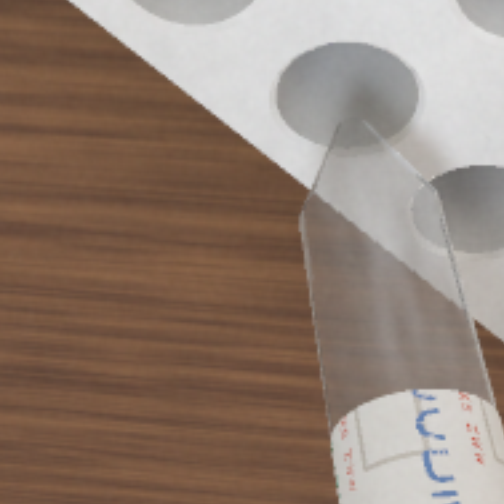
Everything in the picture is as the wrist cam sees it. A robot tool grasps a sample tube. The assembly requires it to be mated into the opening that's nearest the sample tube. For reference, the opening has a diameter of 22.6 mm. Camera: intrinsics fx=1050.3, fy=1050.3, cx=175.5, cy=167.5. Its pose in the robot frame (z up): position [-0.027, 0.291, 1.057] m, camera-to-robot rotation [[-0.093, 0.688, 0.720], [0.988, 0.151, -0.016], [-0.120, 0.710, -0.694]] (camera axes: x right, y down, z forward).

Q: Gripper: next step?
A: Swing the sample tube's rear end 8.3° to the left, pivoting on its tip. Shift the sample tube 0.9 mm to the left and 3.9 mm nearer to the camera. Then slide it straight in.
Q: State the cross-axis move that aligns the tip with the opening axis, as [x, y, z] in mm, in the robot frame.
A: [-3.6, -1.7, 0.0]
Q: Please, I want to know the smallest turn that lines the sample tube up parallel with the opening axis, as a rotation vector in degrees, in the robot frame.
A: [8, 0, 0]
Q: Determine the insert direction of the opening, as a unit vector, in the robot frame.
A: [0.00, 0.00, -1.00]
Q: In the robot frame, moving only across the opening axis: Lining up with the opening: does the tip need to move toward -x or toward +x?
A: -x
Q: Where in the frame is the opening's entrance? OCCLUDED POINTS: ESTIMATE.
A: x=346, y=102
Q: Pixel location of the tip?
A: x=351, y=129
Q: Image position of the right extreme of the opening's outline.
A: x=419, y=102
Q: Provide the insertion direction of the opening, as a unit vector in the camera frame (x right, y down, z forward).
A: [0.12, -0.71, 0.69]
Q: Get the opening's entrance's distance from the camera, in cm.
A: 16.9 cm
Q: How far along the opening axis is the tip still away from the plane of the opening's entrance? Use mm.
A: 2.1 mm
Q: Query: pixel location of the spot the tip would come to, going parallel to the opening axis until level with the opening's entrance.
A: x=351, y=120
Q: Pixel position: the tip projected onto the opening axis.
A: x=346, y=110
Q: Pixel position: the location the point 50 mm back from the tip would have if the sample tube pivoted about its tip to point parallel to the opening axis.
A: x=350, y=399
